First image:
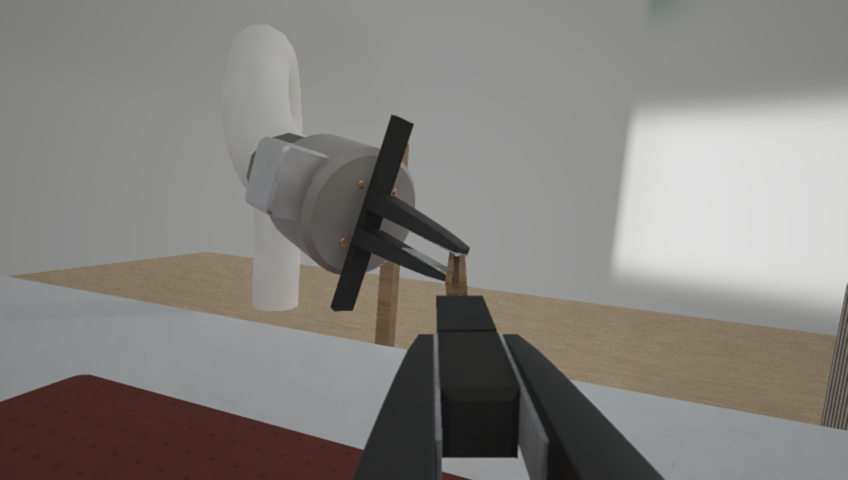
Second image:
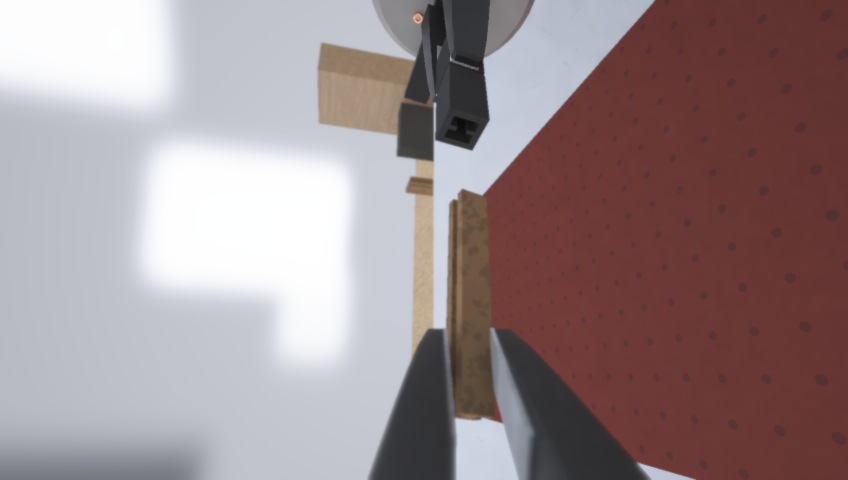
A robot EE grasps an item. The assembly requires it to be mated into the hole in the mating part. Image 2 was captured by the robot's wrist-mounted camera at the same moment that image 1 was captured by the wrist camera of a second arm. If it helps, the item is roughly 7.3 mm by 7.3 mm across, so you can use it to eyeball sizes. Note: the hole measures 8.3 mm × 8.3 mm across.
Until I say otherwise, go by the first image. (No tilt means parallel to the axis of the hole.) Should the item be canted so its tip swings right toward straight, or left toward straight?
Right
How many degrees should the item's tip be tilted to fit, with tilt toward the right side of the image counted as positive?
4.2°
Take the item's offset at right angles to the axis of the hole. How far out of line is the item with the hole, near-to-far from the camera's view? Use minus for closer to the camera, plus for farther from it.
+1 mm
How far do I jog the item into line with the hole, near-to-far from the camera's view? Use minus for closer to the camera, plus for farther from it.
-1 mm
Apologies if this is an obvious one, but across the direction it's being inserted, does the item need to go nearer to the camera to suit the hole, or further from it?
nearer
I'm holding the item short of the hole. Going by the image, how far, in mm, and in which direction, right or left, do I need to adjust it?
1 mm, left
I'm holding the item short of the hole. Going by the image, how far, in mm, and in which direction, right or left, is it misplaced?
1 mm, right
